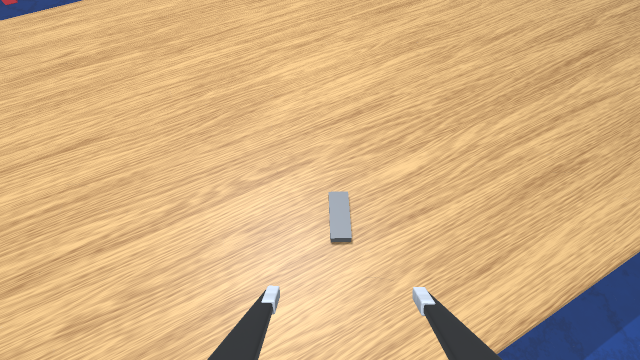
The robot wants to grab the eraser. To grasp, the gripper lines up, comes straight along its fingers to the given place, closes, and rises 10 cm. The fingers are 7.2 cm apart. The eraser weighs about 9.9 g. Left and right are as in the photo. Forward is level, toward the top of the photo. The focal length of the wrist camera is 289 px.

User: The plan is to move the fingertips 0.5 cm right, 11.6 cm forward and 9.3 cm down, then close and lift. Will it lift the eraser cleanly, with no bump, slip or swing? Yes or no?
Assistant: No

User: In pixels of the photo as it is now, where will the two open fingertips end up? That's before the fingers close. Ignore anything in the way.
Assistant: [305, 190] and [375, 190]

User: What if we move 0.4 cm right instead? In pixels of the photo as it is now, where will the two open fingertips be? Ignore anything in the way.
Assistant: [287, 291] and [420, 292]

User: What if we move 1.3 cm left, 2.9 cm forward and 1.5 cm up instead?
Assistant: [256, 231] and [386, 232]

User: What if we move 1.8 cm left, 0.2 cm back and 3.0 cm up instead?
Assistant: [230, 284] and [388, 285]

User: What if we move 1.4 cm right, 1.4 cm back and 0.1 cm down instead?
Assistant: [304, 320] and [443, 321]
